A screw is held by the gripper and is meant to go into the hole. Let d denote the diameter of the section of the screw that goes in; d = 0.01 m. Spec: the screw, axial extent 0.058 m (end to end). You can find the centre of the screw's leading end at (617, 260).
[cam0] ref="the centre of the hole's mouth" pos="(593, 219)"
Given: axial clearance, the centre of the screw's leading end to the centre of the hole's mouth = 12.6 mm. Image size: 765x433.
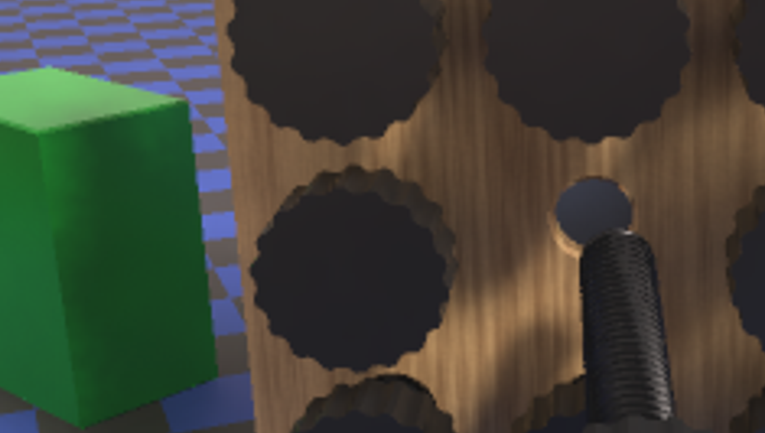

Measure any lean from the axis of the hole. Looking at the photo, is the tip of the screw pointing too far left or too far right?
It's pointing too far left.
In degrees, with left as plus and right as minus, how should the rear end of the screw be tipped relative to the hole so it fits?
+4°
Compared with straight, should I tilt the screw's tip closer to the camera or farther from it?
Farther from the camera.
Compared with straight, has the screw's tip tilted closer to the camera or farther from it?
Closer to the camera.
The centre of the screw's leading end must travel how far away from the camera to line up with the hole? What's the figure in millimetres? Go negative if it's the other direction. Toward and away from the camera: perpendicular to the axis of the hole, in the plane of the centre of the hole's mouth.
-1
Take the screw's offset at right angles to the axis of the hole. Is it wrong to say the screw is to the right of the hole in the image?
No
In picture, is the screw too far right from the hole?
Yes
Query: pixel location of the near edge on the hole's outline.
(595, 181)
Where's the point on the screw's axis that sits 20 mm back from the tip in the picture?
(625, 348)
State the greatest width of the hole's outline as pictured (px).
80
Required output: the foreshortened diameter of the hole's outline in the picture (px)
75
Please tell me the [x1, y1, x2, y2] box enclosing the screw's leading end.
[580, 227, 653, 291]
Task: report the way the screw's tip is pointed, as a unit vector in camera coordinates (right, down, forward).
[-0.07, -0.52, 0.85]
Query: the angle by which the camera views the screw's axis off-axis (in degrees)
31
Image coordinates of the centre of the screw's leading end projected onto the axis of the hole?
(591, 249)
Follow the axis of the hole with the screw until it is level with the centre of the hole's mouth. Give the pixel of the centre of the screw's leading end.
(617, 229)
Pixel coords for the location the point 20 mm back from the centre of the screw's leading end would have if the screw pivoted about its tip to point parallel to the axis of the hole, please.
(616, 317)
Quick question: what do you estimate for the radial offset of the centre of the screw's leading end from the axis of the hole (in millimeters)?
4
